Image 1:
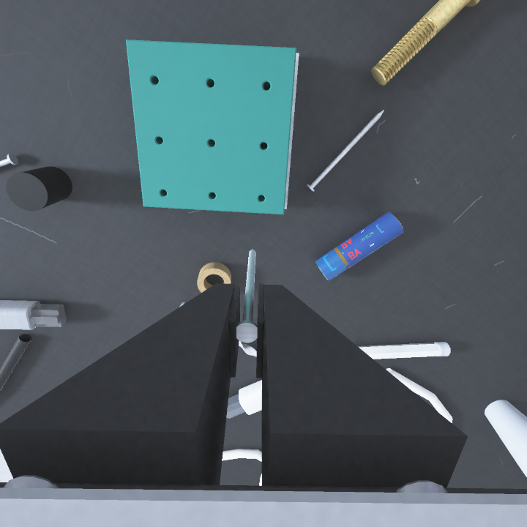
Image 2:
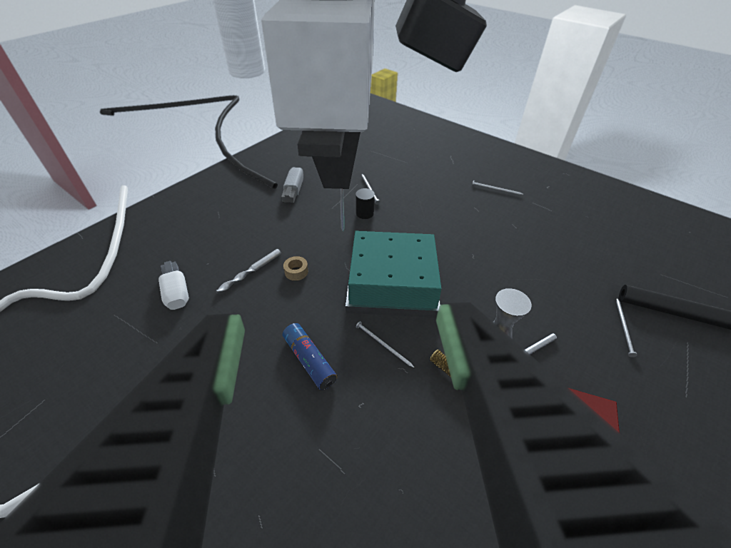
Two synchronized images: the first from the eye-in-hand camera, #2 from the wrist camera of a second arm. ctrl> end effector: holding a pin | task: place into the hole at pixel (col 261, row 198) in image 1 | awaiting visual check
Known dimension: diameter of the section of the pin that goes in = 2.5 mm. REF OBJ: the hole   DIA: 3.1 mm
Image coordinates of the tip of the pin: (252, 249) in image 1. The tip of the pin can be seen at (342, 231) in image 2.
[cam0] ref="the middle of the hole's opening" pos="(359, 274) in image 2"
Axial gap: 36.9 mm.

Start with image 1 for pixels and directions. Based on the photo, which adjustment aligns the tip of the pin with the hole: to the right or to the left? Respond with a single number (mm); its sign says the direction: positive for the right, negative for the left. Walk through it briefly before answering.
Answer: Tip at (252, 249), hole at (261, 198)
Gap along the axis ≈ 36.9 mm
Pushed straight in, it lands at (257, 222)
Its miss has a component of 3.6 px to the left
Scale that way ≈ 2.1 px/mm
Offset = 3.6 / 2.1 = 1.7 mm
Answer: 1.7

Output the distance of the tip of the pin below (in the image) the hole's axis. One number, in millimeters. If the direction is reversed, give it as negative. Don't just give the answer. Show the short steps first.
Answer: Tip at (252, 249), hole at (261, 198)
Gap along the axis ≈ 36.9 mm
Pushed straight in, it lands at (257, 222)
Its miss has a component of 23.6 px toward the bottom of the picture
Scale that way ≈ 2.07 px/mm
Offset = 23.6 / 2.07 = 11.4 mm
Answer: 11.4

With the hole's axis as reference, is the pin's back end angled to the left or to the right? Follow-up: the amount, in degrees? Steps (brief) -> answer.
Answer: Tip at (252, 249)
50 mm back along its center line: (247, 326)
If it were straight, that would be at (237, 326)
The difference has a component of 9.7 px to the right
At about 4.35 px/mm, that's 9.7 / 4.35 = 2.2 mm
Its back end leans asin(2.2 / 50) = 3° that way, so its tip points to the left
Answer: right, 3 deg
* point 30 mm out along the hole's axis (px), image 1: (258, 214)
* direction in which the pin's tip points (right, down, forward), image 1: [-0.01, -0.40, 0.92]
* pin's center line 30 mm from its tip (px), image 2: (341, 193)
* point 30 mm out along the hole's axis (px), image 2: (359, 241)
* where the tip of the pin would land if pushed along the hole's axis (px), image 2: (343, 272)
